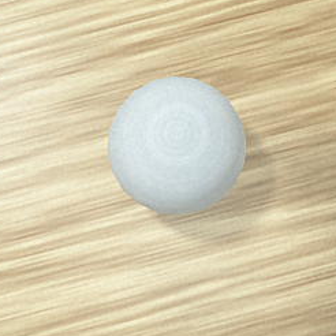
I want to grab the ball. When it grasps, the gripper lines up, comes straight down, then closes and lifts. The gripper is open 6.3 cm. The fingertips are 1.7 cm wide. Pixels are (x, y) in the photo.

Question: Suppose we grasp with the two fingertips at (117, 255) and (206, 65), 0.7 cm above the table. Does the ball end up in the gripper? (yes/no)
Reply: yes
